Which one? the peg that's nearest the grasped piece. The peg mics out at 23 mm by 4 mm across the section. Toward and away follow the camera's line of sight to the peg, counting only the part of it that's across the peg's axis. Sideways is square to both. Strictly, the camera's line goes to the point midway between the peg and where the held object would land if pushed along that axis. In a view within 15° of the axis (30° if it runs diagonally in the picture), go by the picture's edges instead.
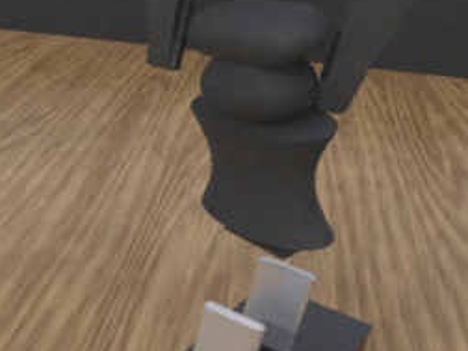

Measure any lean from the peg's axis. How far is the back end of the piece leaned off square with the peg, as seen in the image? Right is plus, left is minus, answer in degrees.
-15°
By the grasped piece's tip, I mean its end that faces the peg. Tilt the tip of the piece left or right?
Left
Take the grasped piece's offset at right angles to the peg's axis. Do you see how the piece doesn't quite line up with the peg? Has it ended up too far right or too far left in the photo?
It's ended up too far right.
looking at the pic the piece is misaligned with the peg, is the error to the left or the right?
to the right
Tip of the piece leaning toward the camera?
No
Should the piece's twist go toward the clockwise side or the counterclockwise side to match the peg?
counterclockwise
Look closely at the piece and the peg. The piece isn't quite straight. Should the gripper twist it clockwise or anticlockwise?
anticlockwise
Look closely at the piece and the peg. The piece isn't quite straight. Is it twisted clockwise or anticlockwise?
clockwise
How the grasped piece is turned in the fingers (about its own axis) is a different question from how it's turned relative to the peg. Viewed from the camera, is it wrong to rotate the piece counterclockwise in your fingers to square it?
No
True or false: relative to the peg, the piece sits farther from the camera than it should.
True
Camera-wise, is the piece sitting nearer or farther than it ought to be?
farther
